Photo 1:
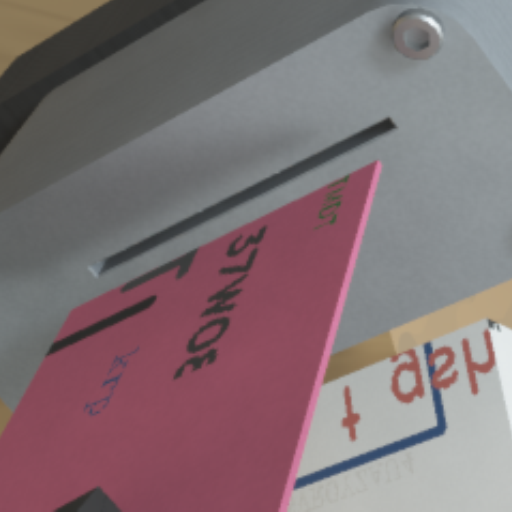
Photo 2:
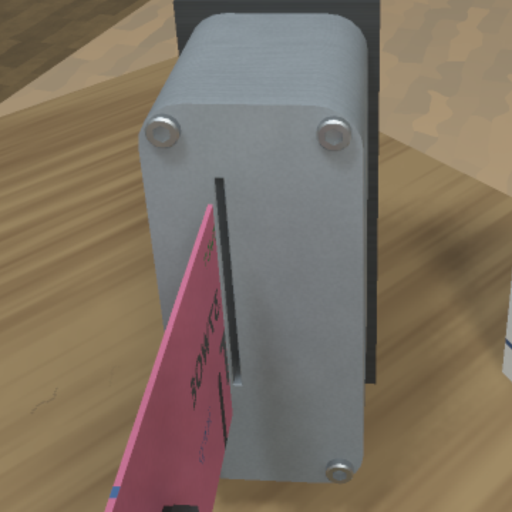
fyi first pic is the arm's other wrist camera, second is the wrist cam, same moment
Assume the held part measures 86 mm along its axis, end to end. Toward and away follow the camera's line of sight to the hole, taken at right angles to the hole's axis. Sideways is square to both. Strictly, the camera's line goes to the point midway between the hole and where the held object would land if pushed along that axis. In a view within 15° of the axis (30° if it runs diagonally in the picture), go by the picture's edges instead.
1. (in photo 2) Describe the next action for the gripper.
It's lined up and straight, so guide it straight in.
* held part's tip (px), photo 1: [217, 240]
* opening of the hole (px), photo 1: [233, 202]
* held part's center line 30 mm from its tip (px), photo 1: [141, 413]
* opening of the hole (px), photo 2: [228, 288]
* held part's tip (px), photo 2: [221, 316]
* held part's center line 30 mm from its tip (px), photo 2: [189, 440]
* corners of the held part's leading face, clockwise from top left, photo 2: [208, 210], [213, 210], [232, 408], [228, 408]
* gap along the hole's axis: 9 mm
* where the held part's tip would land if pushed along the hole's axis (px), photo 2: [228, 287]
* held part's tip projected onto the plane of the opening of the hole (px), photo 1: [235, 201]
